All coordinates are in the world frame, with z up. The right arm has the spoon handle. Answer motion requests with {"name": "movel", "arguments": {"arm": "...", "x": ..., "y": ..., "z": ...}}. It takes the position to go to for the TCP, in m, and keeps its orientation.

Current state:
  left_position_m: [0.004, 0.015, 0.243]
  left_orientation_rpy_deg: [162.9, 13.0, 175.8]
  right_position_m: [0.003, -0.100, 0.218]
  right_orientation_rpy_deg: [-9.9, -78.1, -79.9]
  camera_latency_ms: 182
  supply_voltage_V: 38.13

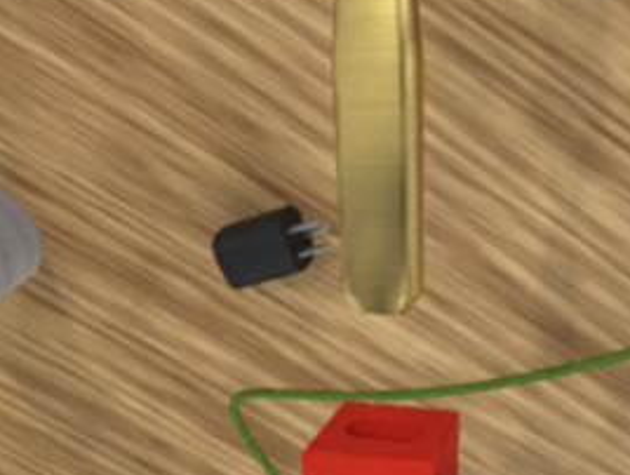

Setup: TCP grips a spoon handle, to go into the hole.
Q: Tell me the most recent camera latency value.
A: 182 ms
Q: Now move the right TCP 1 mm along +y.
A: {"name": "movel", "arguments": {"arm": "right", "x": 0.003, "y": -0.099, "z": 0.218}}
